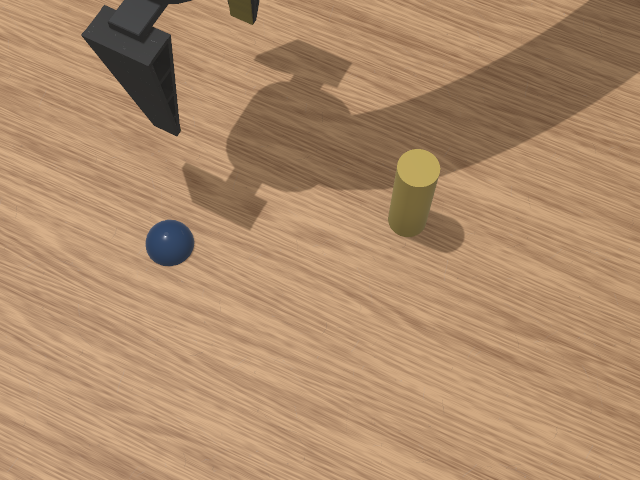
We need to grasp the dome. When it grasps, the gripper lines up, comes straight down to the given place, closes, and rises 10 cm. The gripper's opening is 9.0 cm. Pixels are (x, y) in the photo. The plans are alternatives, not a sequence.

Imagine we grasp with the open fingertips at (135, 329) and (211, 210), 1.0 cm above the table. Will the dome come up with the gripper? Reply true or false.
false

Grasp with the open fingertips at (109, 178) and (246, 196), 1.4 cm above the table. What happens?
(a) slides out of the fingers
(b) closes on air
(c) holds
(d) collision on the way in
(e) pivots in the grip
b
